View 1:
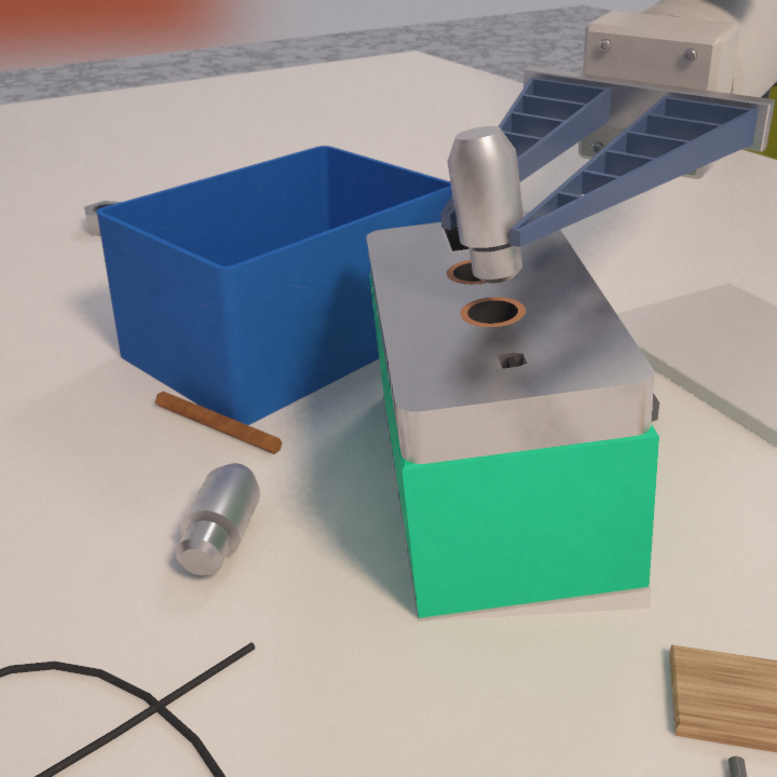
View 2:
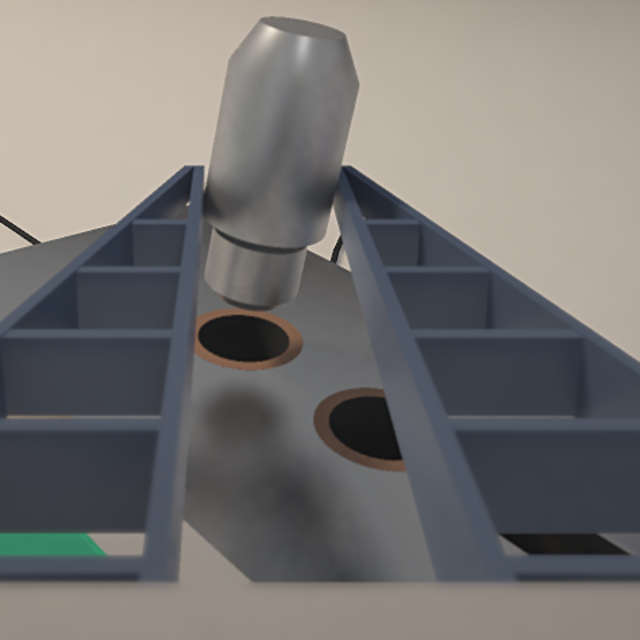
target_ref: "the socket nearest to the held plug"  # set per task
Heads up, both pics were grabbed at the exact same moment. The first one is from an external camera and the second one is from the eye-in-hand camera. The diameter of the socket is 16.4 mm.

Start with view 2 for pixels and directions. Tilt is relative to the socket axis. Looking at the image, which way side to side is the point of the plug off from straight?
Left
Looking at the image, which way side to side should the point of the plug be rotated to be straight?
Right
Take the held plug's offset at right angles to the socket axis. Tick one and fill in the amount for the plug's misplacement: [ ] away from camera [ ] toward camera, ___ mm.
Toward camera, 4.4 mm
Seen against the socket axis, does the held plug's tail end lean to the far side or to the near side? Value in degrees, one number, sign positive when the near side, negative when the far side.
-1
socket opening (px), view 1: [492, 311]
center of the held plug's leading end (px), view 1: [498, 276]
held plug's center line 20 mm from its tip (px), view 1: [490, 217]
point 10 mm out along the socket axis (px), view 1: [491, 283]
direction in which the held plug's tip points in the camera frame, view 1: [0.19, 0.86, 0.47]
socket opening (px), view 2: [243, 337]
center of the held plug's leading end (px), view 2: [248, 294]
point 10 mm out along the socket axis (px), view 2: [247, 287]
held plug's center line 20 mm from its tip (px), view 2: [270, 185]
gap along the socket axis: 10.9 mm
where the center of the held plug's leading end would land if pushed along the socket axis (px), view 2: [243, 350]
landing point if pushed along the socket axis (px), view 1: [499, 306]
